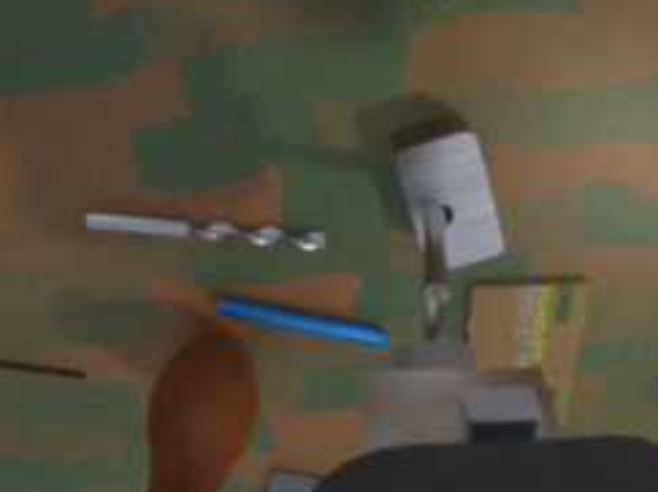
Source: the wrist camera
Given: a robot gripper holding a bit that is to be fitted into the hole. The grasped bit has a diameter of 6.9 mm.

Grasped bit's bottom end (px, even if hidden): x=433, y=212
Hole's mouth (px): x=442, y=215
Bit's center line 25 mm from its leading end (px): x=435, y=262
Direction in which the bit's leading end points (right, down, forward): [0.08, -0.69, 0.72]
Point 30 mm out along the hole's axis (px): x=455, y=259
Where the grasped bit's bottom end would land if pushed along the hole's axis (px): x=433, y=210
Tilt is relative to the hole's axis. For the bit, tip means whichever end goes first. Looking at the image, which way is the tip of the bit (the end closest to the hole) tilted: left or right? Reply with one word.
right
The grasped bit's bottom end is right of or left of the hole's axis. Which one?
Left
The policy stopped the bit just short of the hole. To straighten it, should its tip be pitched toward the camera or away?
Its tip should be pitched away from the camera.
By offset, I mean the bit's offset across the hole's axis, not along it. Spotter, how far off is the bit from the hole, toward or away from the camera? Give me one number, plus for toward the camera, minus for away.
+3 mm
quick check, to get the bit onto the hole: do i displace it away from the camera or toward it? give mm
away from the camera, 3 mm
